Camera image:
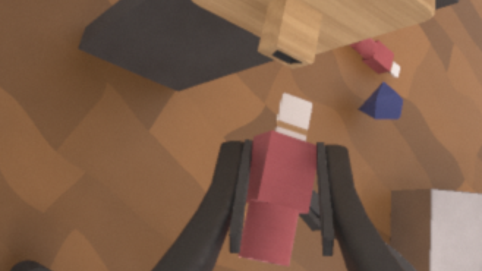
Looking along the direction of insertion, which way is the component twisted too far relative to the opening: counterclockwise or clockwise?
counterclockwise
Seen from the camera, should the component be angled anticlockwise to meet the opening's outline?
No
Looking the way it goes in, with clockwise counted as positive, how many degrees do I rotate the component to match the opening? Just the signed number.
+11.1
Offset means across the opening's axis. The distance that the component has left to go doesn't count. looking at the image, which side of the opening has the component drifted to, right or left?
right
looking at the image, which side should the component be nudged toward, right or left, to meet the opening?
left
